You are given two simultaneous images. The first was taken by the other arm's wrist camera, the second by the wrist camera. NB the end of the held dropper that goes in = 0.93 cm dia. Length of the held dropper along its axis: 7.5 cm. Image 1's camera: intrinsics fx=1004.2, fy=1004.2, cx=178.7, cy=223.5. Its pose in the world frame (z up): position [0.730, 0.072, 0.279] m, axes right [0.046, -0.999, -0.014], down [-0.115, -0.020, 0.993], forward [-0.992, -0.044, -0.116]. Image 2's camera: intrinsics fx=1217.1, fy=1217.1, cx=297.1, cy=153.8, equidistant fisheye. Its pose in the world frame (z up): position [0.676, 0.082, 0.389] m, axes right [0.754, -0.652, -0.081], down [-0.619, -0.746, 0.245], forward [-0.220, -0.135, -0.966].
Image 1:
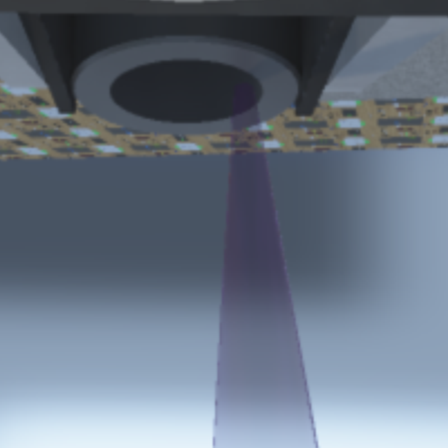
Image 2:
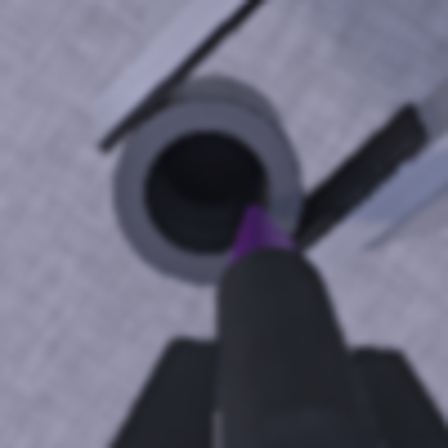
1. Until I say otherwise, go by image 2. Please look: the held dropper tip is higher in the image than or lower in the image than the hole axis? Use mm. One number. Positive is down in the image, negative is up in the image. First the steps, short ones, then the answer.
Tip at (255, 212), hole at (207, 193)
Gap along the axis ≈ 0.4 mm
Pushed straight in, it lands at (255, 212)
Its miss has a component of 19.3 px down in the image
Scale that way ≈ 8.48 px/mm
Offset = 19.3 / 8.48 = 2.3 mm
=> 2.3
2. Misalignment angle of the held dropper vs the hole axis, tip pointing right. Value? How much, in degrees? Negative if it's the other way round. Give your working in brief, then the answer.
Tip at (255, 212)
50 mm back along its center line: (282, 355)
If it were straight, that would be at (269, 330)
The difference has a component of 13.0 px right
At about 13.14 px/mm, that's 13.0 / 13.14 = 1.0 mm
Its tail end leans asin(1.0 / 50) = 1° that way, so its tip points left
=> -1
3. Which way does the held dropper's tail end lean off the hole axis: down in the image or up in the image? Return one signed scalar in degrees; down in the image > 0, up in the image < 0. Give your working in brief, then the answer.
Tip at (255, 212)
50 mm back along its center line: (282, 355)
If it were straight, that would be at (269, 330)
The difference has a component of 25.1 px down in the image
At about 12.57 px/mm, that's 25.1 / 12.57 = 2.0 mm
Its tail end leans asin(2.0 / 50) = 2° that way, so its tip points up in the image
=> 2
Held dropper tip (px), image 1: (243, 87)
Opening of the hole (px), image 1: (186, 93)
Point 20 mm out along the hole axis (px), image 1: (185, 293)
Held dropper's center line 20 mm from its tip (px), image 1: (256, 293)
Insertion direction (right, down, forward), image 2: [-0.06, -0.13, 0.99]
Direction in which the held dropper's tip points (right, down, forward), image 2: [-0.08, -0.17, 0.98]
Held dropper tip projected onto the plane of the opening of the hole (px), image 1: (243, 83)
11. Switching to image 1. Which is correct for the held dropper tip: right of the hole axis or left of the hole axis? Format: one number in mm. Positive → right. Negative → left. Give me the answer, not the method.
5.5
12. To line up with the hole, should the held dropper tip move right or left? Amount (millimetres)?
5.5 mm left
